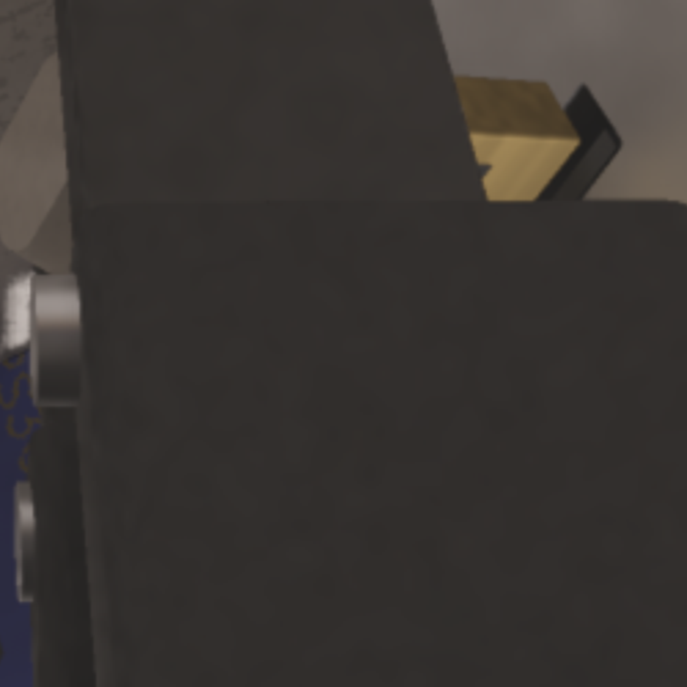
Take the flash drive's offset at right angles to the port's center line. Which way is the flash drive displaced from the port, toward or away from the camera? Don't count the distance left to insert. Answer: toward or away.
toward
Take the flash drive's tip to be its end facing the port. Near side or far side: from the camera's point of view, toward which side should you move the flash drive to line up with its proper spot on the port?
Far side
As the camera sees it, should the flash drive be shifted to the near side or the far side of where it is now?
the far side
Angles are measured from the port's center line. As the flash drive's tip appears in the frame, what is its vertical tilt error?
Tip tilted down
